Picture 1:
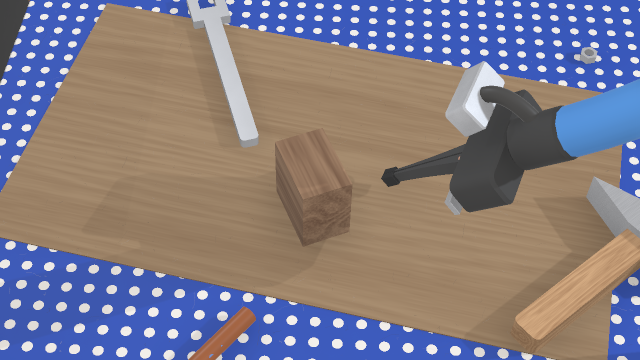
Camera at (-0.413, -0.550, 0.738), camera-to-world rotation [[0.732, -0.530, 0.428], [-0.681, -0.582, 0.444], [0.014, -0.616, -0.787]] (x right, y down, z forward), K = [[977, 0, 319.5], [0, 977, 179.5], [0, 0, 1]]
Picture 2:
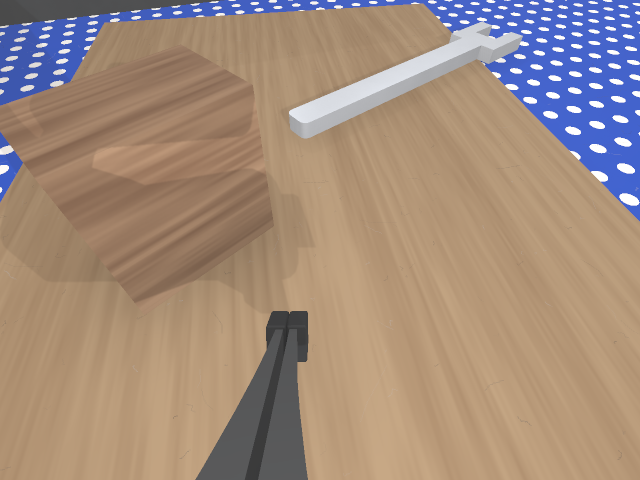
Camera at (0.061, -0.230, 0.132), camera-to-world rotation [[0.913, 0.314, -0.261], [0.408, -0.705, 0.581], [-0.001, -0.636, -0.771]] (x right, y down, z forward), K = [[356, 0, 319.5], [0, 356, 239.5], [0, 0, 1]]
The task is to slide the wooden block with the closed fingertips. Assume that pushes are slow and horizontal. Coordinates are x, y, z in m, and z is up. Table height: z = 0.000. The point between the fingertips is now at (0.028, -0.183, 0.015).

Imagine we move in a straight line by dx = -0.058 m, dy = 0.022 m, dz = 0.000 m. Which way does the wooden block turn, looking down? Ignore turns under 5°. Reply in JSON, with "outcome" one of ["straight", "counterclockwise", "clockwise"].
{"outcome": "straight"}

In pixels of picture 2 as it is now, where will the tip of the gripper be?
(194, 233)
